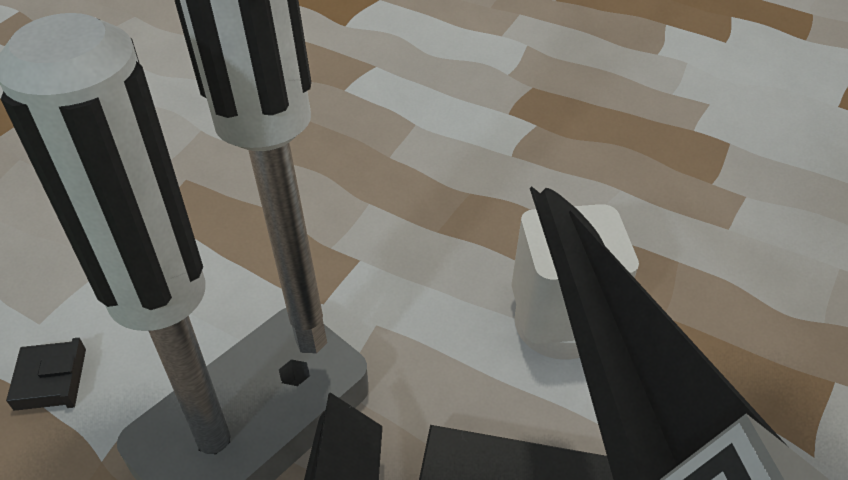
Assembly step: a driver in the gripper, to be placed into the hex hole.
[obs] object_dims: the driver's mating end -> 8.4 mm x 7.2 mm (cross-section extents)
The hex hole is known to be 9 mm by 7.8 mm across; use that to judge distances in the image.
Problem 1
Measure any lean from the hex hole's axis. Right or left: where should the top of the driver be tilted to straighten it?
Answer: right
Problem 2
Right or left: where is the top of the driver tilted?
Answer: left
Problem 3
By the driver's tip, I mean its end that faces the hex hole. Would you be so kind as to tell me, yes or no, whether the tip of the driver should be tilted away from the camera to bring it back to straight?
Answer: Yes
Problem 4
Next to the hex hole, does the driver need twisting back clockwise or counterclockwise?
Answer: clockwise
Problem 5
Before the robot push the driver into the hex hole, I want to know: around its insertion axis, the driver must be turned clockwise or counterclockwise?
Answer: Clockwise
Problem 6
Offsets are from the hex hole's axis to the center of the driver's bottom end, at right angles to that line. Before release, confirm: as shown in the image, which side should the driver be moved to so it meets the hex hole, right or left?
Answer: Left
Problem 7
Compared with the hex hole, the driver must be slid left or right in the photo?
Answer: Left
